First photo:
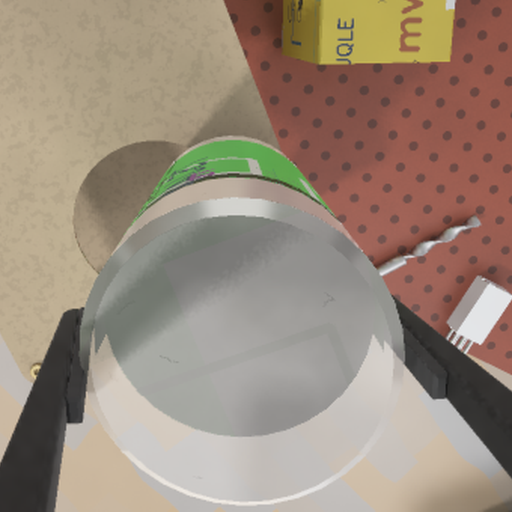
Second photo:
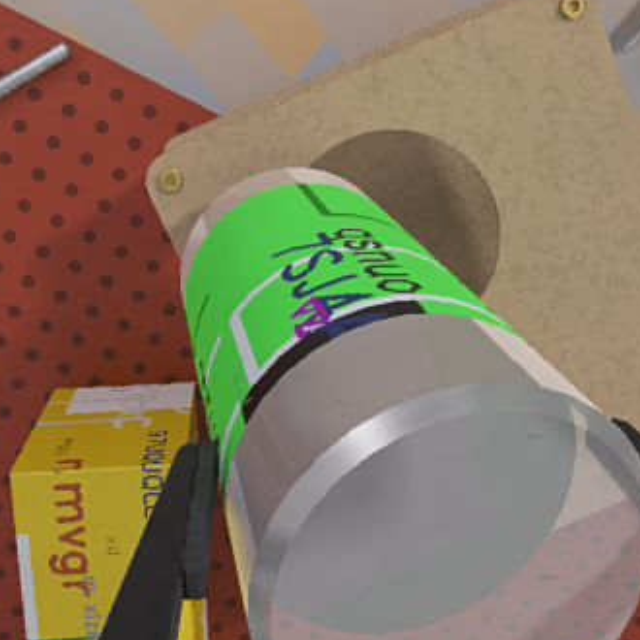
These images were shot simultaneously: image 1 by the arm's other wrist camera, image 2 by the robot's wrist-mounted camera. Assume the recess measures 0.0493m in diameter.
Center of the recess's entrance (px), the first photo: (154, 220)
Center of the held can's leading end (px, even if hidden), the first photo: (232, 212)
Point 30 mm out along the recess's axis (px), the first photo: (156, 257)
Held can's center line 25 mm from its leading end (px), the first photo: (232, 233)
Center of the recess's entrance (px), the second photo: (390, 242)
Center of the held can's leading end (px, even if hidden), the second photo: (288, 271)
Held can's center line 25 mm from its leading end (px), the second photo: (315, 317)
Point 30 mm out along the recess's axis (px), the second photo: (419, 278)
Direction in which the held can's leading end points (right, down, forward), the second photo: [-0.22, -0.30, 0.93]
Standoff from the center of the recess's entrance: 6 mm
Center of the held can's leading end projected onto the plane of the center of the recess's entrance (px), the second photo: (287, 264)
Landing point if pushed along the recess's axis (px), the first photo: (229, 205)
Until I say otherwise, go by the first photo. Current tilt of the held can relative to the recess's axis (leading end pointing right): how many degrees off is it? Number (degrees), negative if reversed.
+6
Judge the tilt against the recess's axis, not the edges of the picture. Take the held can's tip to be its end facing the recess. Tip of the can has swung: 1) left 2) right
2
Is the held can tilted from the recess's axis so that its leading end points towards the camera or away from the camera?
Away
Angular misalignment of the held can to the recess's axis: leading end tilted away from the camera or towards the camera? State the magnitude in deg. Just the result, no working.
7° away
